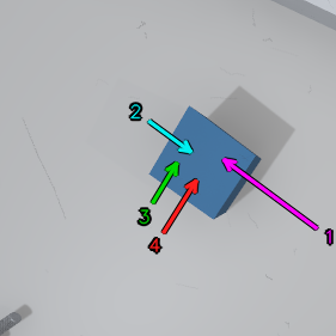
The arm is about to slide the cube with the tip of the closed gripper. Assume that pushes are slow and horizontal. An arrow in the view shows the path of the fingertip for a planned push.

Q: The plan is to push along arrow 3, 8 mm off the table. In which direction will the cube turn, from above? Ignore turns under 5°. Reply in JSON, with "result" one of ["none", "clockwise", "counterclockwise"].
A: {"result": "clockwise"}
